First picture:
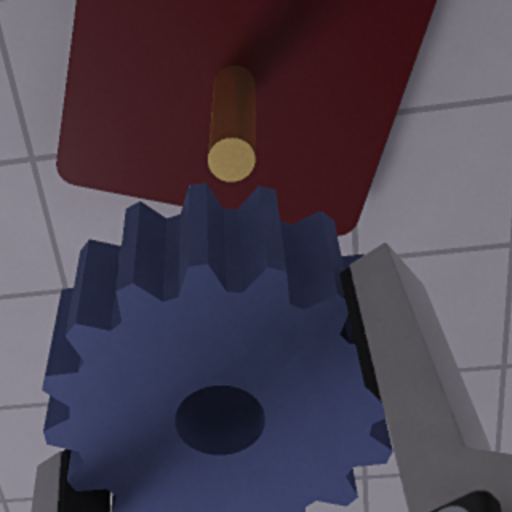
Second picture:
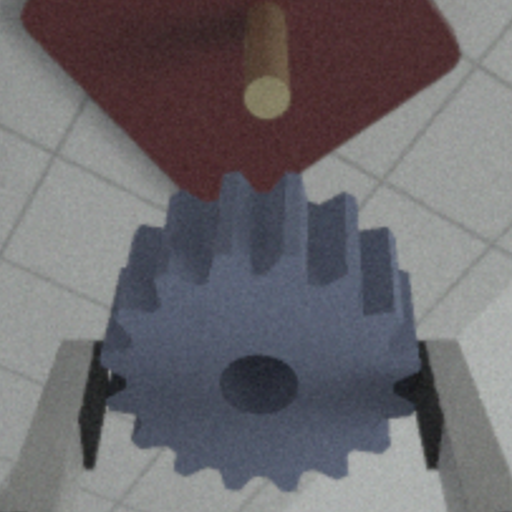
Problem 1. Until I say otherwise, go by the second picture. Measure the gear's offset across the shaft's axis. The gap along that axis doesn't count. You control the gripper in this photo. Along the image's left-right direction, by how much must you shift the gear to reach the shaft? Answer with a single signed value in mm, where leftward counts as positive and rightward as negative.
-1 mm
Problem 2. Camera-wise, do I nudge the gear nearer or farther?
nearer
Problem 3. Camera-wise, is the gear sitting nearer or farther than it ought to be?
farther
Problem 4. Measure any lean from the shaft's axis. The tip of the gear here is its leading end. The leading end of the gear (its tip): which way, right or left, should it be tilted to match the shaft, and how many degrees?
Left, 3°
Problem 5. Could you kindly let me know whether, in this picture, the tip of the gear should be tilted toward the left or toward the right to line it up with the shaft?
The tip should be tilted toward the left.
